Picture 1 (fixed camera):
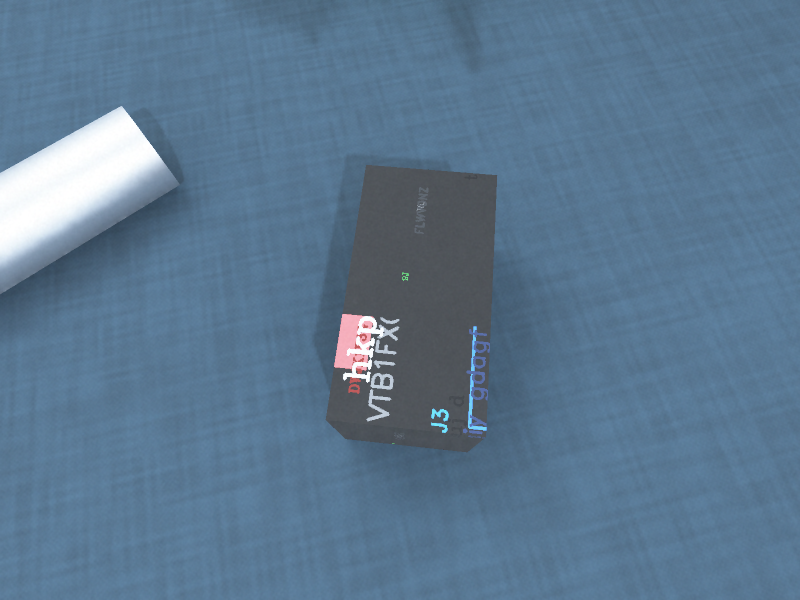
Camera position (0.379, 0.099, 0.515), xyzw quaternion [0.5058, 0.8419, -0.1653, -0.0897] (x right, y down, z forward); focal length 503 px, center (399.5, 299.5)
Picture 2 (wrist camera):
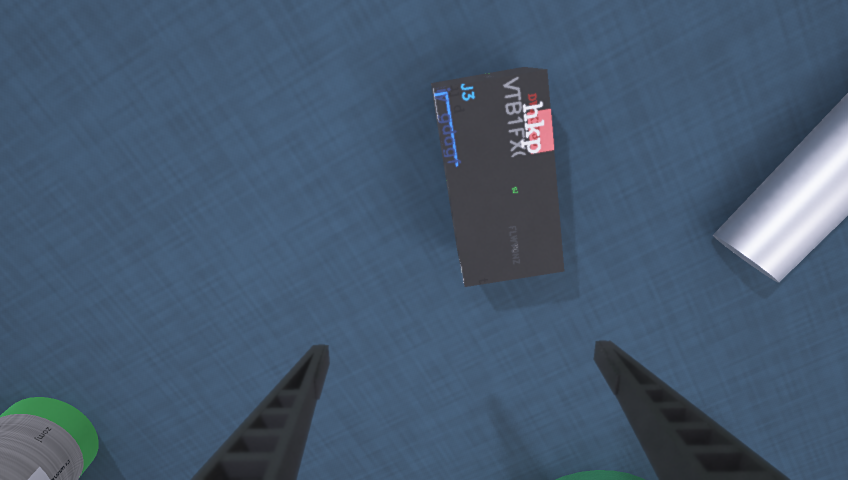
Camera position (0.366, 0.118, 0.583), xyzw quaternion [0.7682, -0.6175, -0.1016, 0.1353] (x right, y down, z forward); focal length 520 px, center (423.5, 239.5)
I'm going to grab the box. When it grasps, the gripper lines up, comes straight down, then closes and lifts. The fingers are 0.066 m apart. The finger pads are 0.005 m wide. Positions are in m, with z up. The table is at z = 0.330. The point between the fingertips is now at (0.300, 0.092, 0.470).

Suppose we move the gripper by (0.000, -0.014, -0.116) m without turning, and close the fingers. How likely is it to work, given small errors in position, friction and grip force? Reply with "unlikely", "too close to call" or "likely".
unlikely

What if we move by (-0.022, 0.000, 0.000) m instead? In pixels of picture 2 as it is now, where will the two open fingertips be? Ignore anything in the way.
(316, 424) and (567, 420)

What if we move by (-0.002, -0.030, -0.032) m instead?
(439, 321) and (650, 318)

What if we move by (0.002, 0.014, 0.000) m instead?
(273, 335) and (542, 331)

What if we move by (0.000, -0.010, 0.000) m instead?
(369, 361) and (632, 357)
